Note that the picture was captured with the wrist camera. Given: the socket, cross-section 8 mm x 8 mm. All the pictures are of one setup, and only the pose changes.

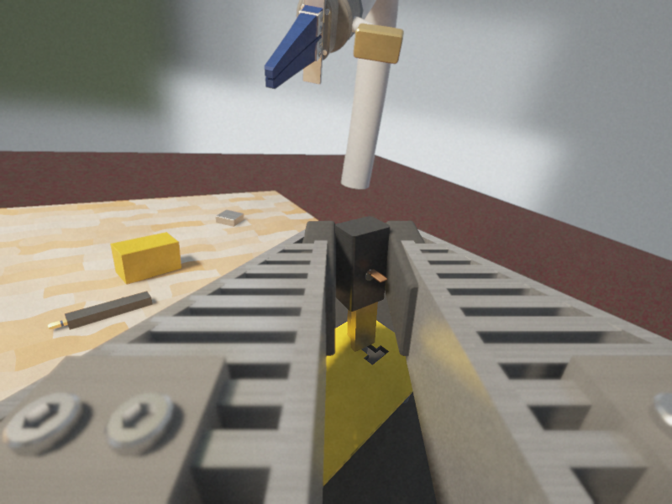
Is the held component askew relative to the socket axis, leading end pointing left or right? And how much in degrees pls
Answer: Right, 8°
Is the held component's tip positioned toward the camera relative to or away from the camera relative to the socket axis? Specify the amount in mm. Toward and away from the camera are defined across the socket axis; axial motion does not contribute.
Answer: Away, 1.8 mm
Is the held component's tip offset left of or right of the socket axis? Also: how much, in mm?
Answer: Left, 4.2 mm
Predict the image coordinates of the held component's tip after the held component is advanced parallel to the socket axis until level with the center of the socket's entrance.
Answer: (357, 341)
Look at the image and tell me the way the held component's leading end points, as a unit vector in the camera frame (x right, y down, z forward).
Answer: [0.00, 0.88, 0.47]
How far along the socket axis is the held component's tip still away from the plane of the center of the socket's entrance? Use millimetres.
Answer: 0.6 mm

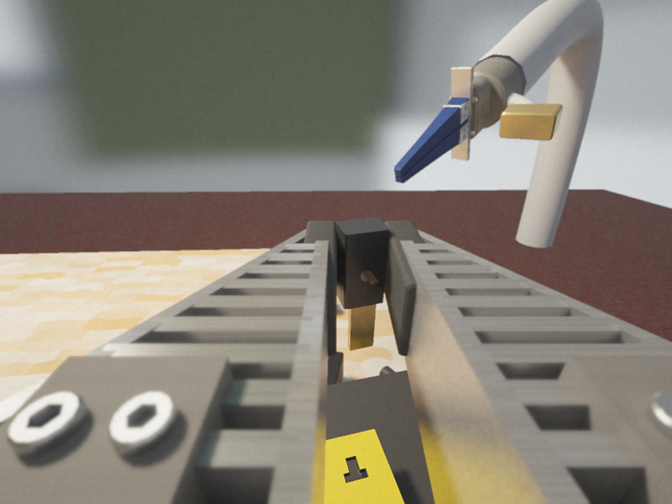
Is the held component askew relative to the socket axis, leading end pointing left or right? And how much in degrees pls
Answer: 0°
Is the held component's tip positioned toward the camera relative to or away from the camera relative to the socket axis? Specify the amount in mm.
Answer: Away, 4.4 mm
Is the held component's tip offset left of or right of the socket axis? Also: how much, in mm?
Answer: Left, 1.0 mm
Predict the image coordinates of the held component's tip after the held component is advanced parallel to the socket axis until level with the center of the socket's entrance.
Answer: (351, 456)
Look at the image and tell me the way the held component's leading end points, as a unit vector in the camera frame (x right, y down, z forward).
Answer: [0.00, 0.88, 0.47]
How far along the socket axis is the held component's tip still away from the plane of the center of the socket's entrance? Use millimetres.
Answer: 54.6 mm

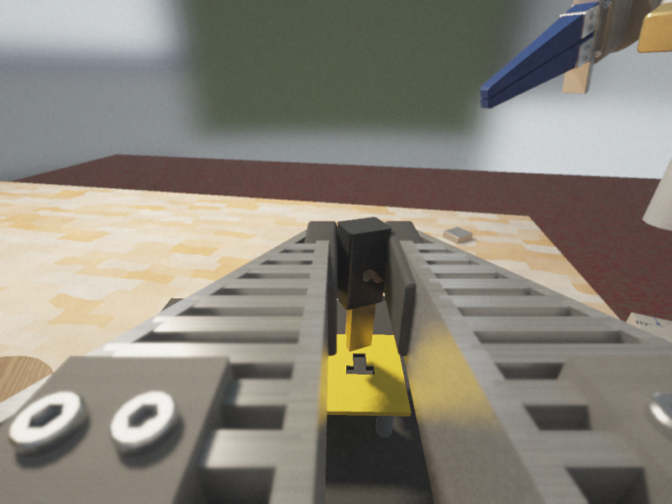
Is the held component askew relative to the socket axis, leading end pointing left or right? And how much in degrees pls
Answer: Left, 2°
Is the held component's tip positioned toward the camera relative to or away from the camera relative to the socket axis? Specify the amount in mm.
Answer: Away, 1.7 mm
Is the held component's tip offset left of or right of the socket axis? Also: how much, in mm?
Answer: Left, 1.8 mm
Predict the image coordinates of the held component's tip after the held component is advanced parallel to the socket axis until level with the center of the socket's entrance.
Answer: (354, 358)
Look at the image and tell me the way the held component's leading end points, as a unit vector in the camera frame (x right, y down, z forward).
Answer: [-0.03, 0.89, 0.45]
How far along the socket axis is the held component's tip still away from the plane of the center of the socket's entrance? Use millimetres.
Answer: 7.4 mm

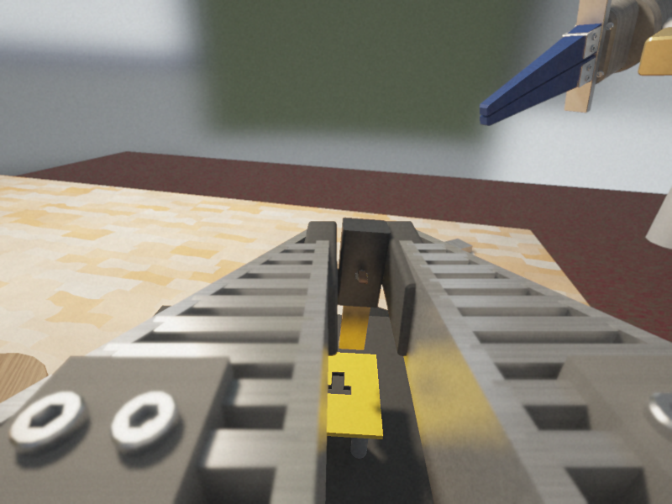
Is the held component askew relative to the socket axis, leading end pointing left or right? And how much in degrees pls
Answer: Left, 3°
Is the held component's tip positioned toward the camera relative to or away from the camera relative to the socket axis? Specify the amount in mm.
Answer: Away, 3.8 mm
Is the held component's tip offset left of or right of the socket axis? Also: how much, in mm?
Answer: Right, 3.3 mm
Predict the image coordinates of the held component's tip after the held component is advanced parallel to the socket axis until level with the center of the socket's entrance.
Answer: (348, 373)
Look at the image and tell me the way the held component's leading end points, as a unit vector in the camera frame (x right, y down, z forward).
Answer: [-0.08, 0.89, 0.45]
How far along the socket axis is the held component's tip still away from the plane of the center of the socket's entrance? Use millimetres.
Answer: 14.1 mm

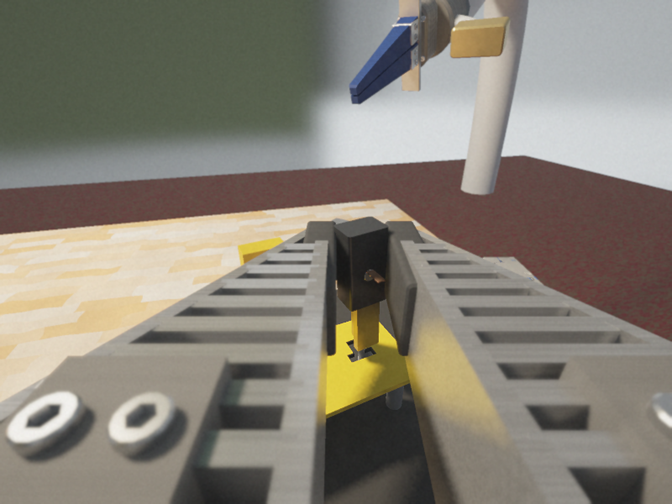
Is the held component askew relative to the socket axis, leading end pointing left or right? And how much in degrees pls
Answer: Right, 2°
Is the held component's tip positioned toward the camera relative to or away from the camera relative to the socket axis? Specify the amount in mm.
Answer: Away, 0.4 mm
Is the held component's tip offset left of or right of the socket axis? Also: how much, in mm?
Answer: Right, 1.2 mm
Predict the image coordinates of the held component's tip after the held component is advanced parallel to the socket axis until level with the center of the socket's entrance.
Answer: (361, 348)
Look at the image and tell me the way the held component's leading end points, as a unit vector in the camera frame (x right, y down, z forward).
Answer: [0.05, 0.88, 0.48]
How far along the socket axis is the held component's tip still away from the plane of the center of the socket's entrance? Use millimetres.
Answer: 3.4 mm

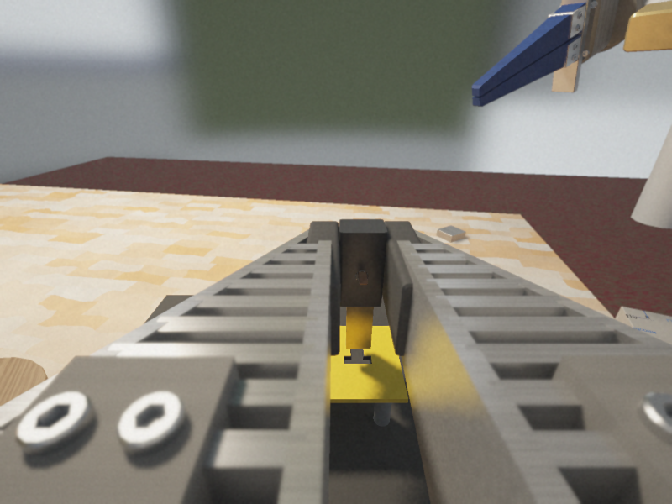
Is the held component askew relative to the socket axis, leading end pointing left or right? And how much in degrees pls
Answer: 0°
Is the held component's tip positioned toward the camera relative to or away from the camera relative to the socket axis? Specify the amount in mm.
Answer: 0.0 mm
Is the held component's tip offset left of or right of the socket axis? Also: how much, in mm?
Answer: 0.0 mm
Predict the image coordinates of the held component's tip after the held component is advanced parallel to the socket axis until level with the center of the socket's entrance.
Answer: (357, 353)
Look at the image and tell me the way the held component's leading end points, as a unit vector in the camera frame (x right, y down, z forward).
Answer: [0.00, 0.88, 0.47]
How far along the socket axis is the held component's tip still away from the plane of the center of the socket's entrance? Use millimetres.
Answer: 5.3 mm
